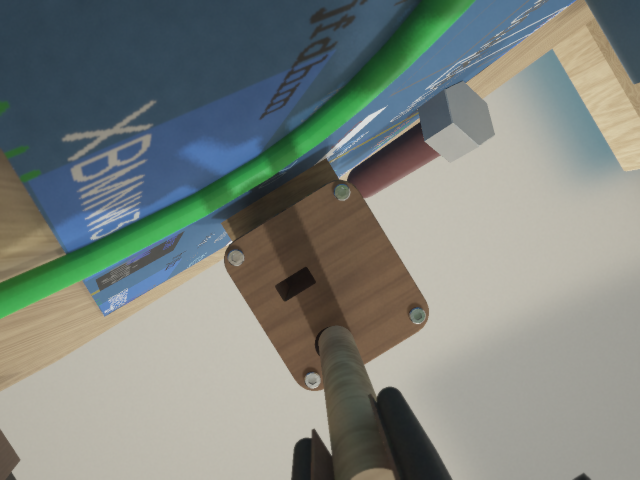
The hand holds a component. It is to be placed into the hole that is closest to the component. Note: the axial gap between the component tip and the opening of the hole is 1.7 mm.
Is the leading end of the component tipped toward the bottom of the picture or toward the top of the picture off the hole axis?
up
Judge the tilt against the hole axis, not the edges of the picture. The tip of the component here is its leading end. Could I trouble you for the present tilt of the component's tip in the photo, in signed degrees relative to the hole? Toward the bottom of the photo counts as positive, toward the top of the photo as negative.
-2°
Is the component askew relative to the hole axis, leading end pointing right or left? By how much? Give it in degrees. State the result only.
1° left
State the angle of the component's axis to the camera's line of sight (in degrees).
17
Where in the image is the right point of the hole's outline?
(350, 344)
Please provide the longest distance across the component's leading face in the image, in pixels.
36
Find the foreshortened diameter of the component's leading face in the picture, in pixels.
35
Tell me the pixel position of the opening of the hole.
(332, 344)
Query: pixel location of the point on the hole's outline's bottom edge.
(332, 362)
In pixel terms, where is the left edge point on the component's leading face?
(318, 343)
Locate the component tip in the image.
(336, 343)
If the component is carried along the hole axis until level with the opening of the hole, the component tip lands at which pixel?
(336, 342)
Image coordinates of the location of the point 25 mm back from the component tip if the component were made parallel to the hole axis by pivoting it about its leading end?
(340, 364)
